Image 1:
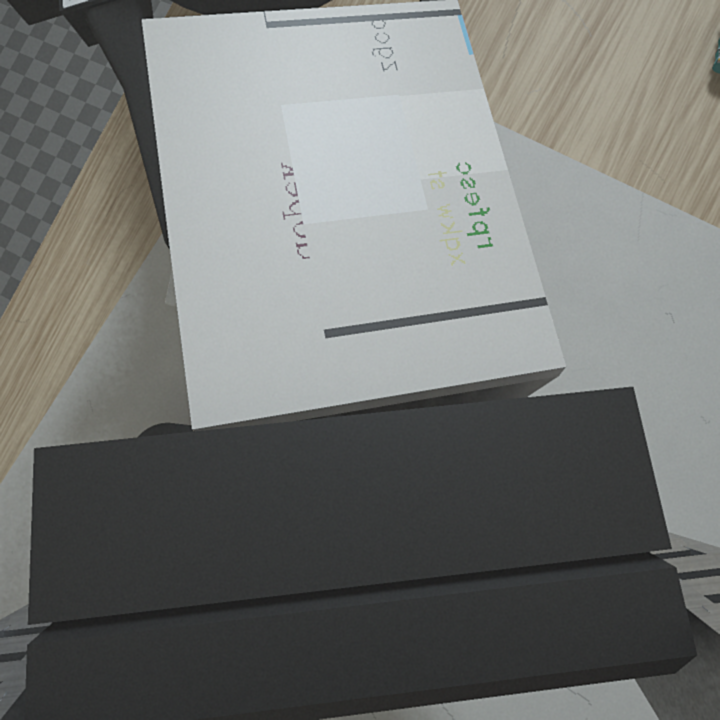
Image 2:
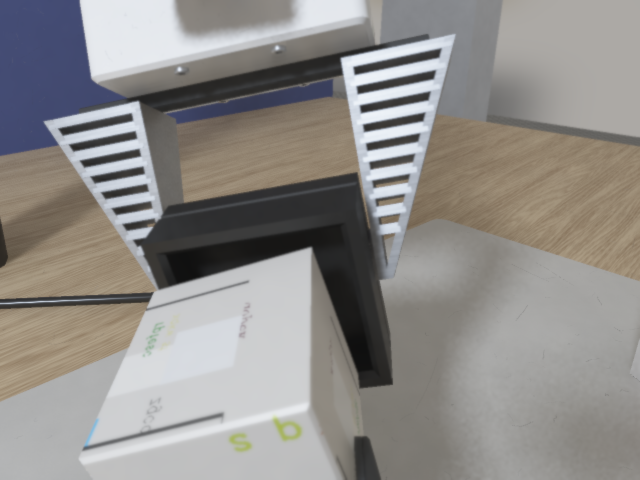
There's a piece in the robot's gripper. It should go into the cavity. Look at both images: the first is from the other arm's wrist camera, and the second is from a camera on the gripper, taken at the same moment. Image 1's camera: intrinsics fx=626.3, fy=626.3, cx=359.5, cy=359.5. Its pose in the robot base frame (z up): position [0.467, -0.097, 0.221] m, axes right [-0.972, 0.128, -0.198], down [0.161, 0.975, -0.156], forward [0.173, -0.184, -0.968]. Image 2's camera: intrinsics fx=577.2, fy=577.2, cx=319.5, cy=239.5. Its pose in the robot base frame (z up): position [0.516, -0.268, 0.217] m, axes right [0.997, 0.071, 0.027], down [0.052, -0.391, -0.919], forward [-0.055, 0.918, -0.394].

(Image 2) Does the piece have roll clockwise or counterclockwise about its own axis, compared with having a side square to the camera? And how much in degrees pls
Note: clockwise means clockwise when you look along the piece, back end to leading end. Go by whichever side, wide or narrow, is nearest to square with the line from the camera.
Counterclockwise, 26.4 degrees
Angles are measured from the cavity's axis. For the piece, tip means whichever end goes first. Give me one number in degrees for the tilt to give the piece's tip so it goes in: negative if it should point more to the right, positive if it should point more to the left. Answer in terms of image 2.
-4.3°
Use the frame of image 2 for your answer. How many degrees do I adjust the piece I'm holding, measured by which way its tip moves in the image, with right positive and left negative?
4.3°
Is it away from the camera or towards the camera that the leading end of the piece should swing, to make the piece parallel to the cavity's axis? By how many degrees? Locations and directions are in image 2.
Towards, 2.1 degrees
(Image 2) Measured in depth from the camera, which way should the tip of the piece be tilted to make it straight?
Toward the camera
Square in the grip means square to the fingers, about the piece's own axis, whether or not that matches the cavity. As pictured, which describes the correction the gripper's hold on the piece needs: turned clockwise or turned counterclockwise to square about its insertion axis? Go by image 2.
It needs to be turned clockwise.
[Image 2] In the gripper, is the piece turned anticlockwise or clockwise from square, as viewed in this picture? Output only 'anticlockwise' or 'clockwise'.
anticlockwise
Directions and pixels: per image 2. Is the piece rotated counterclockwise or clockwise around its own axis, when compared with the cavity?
Counterclockwise
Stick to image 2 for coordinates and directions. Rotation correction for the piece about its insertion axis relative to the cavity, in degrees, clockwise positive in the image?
+5.0
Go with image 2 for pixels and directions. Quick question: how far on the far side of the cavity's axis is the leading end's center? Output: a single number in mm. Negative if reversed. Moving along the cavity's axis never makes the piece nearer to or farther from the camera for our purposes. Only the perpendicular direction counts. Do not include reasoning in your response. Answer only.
4.7
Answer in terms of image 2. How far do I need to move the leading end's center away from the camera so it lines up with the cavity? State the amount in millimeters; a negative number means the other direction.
-4.7
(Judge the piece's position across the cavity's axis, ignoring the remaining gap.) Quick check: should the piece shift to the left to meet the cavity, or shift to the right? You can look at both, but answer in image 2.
It should shift to the right.
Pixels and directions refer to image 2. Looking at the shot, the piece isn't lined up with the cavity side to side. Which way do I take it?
Right
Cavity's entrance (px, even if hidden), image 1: [342, 456]
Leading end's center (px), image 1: [366, 437]
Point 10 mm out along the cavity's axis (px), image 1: [336, 398]
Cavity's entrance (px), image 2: [273, 318]
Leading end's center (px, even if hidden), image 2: [260, 333]
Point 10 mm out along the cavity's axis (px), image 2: [268, 337]
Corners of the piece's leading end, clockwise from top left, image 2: [159, 291], [309, 249], [353, 371], [218, 404]
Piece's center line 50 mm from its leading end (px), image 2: [244, 450]
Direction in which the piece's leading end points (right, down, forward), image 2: [-0.01, -0.46, 0.89]
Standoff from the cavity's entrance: 3.2 mm
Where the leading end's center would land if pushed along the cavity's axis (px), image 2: [262, 327]
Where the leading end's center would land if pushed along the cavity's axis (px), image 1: [368, 455]
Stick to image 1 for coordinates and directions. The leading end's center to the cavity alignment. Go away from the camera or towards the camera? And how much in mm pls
Towards, 3.1 mm
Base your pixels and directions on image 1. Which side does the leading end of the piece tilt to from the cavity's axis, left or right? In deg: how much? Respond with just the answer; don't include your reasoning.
Right, 4.8 degrees
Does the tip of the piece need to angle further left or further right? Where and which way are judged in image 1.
Further left
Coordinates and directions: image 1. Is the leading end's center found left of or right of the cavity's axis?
Right
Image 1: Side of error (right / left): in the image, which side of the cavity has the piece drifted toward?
Right
